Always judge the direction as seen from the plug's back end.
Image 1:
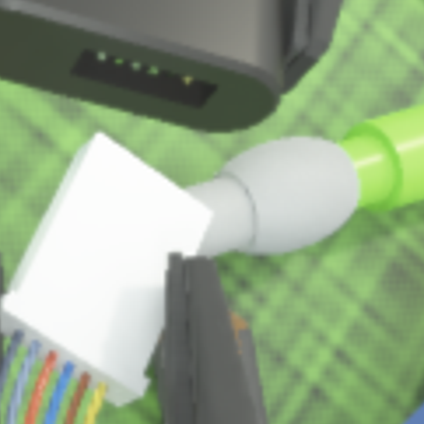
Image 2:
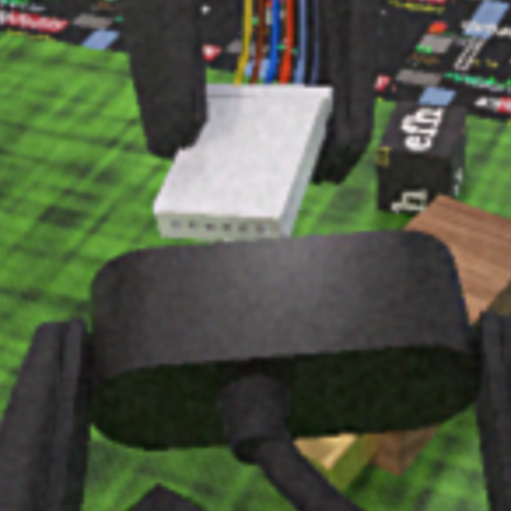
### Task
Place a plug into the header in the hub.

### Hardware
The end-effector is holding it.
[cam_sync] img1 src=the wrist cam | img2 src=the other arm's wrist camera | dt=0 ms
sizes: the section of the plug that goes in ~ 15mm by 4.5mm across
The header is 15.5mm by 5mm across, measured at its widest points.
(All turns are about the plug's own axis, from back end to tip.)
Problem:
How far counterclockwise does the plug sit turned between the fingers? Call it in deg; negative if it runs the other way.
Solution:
-29.3

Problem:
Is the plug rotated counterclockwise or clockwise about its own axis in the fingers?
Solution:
clockwise
